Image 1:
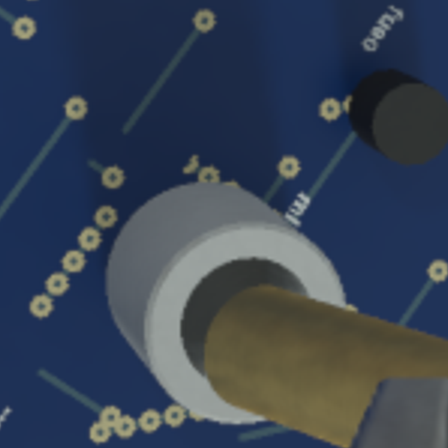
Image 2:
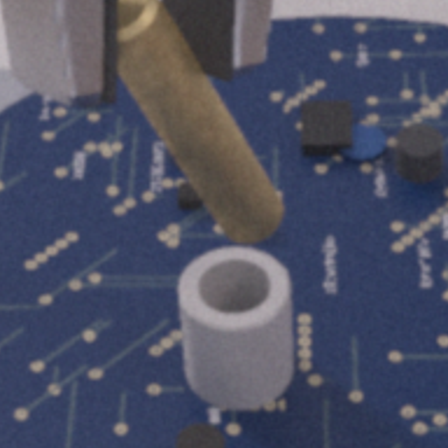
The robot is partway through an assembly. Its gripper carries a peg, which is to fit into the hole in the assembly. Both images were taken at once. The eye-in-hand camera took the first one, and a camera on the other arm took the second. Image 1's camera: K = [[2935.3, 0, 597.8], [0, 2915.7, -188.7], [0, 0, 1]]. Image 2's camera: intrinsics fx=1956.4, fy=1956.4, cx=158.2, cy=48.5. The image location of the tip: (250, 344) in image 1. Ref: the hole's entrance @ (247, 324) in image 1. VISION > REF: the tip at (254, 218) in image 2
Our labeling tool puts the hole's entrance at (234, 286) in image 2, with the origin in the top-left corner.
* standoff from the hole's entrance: 12.7 mm
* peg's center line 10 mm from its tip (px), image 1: (333, 373)
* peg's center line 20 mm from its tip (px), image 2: (202, 137)

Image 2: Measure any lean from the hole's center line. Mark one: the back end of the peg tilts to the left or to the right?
left

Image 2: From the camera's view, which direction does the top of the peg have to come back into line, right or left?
Right

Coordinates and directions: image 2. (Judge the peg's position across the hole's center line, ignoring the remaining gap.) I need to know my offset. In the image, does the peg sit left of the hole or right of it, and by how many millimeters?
Right of it, 3.1 mm
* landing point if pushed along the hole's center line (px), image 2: (257, 284)
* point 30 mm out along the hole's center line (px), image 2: (224, 123)

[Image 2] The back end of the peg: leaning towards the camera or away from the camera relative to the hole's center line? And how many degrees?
12 degrees towards

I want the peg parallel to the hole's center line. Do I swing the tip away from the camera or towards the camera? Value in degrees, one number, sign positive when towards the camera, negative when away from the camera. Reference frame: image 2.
+12
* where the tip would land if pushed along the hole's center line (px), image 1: (212, 304)
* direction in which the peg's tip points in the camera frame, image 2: [0.35, 0.56, 0.75]
